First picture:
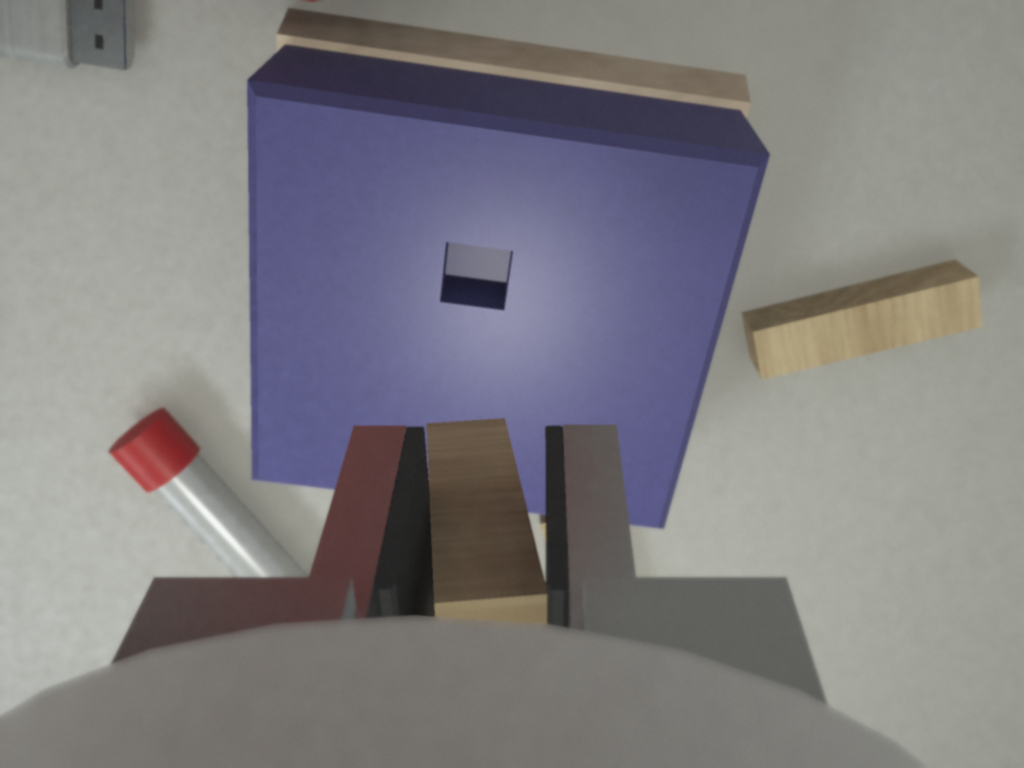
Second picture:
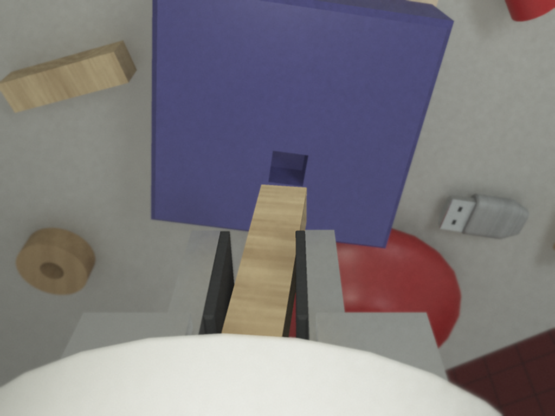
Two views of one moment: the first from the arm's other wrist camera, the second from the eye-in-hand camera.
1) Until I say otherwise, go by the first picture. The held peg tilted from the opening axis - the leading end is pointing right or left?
left

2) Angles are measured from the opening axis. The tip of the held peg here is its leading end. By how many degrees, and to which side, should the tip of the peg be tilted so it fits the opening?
6° to the right

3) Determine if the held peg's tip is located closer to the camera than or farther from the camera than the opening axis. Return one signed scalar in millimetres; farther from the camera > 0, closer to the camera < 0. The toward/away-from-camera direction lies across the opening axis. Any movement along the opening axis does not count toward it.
9

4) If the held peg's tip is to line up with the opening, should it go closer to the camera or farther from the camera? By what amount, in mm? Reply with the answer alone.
closer, 9 mm

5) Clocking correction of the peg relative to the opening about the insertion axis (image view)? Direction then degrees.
CW 9 deg

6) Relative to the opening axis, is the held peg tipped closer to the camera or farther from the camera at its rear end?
closer

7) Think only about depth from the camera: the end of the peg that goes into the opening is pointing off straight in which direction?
Away from the camera
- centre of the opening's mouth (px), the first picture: (475, 276)
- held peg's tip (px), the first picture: (467, 456)
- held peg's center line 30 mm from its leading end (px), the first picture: (484, 583)
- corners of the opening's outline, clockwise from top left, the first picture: (446, 241), (513, 250), (504, 310), (439, 302)
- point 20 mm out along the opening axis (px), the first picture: (467, 338)
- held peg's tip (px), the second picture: (284, 203)
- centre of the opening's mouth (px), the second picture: (288, 168)
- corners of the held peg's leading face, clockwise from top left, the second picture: (261, 184), (306, 187), (306, 220), (263, 217)
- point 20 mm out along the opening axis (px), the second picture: (287, 204)
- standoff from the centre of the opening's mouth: 35 mm
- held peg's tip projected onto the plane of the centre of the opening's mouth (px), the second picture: (285, 140)
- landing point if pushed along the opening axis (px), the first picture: (481, 328)

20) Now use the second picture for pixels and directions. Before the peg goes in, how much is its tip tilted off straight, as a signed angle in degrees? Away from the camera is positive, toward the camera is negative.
-11°
